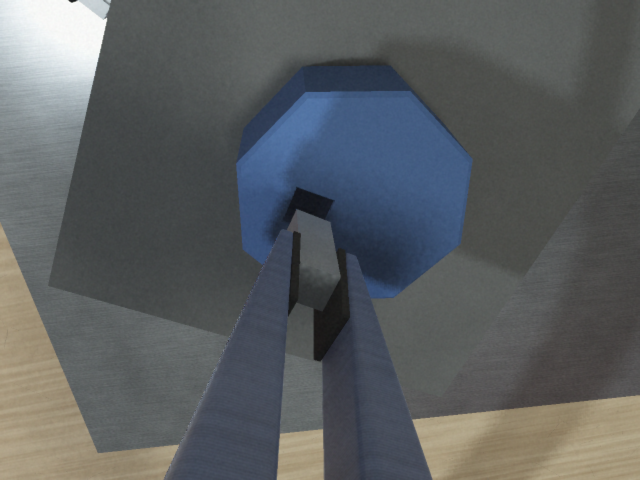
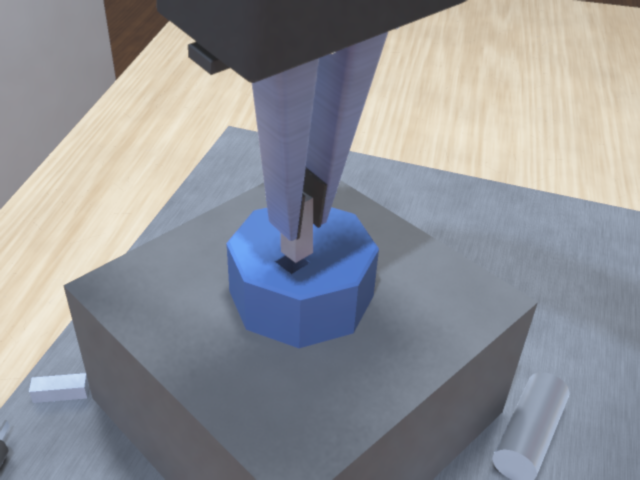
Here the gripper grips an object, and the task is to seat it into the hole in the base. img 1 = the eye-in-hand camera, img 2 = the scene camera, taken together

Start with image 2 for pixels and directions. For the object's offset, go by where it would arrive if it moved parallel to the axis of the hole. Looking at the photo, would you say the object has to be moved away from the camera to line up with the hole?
Yes
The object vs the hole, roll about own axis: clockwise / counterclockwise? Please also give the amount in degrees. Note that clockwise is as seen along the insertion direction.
clockwise, 2°
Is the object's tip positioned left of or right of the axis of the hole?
right
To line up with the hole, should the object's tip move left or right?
left
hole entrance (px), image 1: (308, 211)
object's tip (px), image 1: (306, 230)
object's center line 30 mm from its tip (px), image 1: (310, 279)
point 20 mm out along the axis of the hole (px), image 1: (310, 240)
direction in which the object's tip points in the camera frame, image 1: [-0.06, -0.45, 0.89]
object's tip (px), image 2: (296, 252)
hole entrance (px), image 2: (292, 261)
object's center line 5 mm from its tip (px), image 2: (296, 244)
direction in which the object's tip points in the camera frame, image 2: [-0.01, 0.78, 0.63]
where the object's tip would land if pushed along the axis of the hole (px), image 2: (296, 264)
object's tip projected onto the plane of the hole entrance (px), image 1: (305, 218)
